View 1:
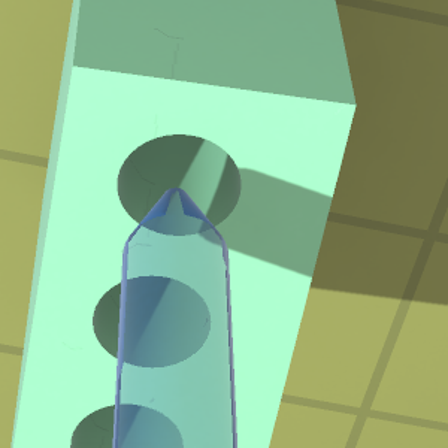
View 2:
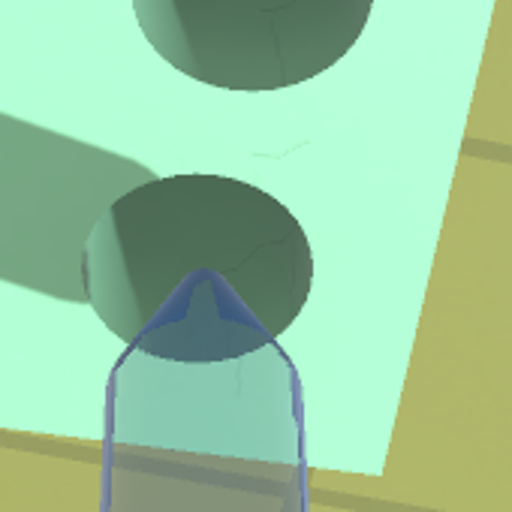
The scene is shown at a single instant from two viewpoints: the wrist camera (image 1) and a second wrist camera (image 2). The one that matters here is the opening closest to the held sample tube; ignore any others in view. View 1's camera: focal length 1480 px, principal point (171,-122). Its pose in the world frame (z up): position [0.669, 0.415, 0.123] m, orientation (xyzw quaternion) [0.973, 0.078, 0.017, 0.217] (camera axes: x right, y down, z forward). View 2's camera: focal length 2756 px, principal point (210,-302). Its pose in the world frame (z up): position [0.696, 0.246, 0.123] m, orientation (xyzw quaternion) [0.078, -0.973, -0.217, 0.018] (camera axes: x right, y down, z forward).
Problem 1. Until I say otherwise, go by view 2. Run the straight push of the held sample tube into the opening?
Yes. It's lined up and straight, so push it straight in.
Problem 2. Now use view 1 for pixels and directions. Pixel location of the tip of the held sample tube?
(175,197)
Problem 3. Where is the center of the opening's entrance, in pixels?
(179,186)
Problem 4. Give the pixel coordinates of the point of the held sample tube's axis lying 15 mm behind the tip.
(175,308)
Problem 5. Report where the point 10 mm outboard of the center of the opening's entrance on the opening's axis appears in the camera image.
(179,255)
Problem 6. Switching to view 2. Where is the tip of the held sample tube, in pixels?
(203,287)
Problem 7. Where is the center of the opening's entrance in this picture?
(197,270)
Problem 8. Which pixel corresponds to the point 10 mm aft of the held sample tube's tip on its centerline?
(204,420)
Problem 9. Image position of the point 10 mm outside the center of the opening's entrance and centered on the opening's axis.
(196,399)
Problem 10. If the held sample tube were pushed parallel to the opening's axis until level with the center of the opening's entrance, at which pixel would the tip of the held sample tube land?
(203,267)
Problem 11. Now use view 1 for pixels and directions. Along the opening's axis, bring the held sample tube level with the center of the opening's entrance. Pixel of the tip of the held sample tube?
(175,187)
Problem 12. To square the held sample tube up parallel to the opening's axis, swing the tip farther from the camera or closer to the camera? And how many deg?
0°
